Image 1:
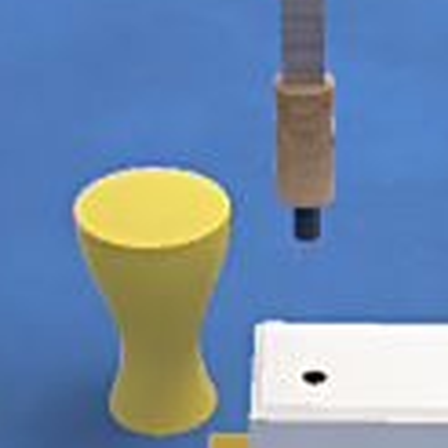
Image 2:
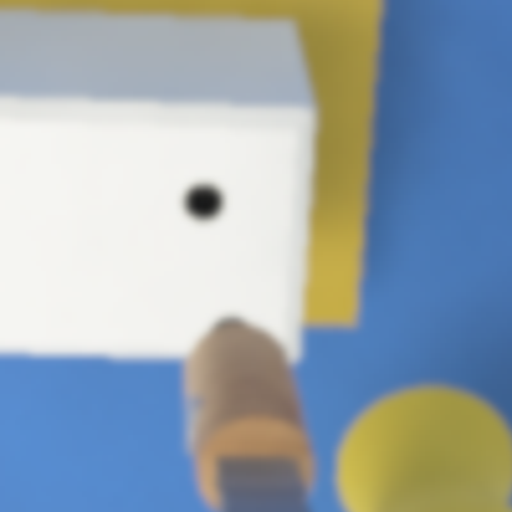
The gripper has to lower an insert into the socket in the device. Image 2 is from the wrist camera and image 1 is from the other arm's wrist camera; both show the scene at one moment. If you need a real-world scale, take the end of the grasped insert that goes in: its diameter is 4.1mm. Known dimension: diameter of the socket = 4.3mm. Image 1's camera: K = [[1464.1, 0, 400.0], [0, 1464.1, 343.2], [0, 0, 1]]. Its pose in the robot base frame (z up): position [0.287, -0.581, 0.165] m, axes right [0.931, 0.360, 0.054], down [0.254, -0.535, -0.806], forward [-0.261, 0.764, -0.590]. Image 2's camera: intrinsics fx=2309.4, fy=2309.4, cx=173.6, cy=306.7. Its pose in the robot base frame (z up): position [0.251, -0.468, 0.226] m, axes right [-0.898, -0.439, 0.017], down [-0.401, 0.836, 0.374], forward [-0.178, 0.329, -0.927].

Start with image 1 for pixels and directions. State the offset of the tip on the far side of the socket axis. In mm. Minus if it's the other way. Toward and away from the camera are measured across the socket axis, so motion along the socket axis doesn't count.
3.2
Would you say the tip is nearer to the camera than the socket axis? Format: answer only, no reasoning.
no
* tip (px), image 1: (306, 235)
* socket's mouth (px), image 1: (314, 377)
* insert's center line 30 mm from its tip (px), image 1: (303, 58)
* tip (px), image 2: (230, 335)
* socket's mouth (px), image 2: (203, 201)
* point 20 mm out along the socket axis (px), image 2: (210, 277)
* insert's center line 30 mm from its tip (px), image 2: (260, 492)
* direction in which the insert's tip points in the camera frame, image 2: [-0.05, -0.37, 0.93]
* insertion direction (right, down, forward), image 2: [-0.02, -0.37, 0.93]
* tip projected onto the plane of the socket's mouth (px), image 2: (219, 233)
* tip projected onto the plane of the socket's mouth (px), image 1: (304, 365)
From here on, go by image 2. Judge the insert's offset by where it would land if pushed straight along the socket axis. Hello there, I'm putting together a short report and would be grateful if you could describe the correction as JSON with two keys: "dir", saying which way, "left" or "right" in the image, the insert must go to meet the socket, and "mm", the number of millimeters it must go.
{"dir": "left", "mm": 1.2}
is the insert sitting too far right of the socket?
yes
